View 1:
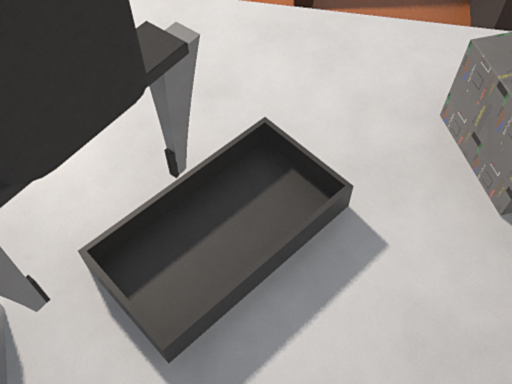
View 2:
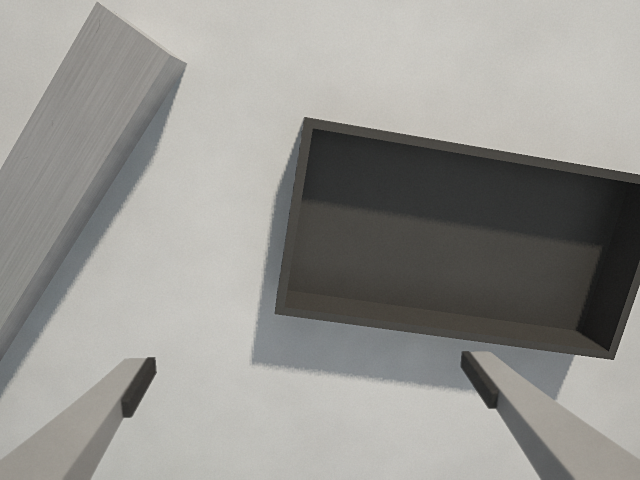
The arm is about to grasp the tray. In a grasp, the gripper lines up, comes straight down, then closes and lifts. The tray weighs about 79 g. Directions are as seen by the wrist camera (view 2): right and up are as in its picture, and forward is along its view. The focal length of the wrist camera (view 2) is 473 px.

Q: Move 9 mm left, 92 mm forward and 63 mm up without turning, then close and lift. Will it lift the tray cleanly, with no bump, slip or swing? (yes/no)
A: yes

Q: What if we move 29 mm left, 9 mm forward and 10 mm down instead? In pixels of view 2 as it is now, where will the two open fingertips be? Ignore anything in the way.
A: (64, 391) and (349, 385)

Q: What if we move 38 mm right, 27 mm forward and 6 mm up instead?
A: (308, 323) and (553, 320)

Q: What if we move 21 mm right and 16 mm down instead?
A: (239, 427) and (540, 419)
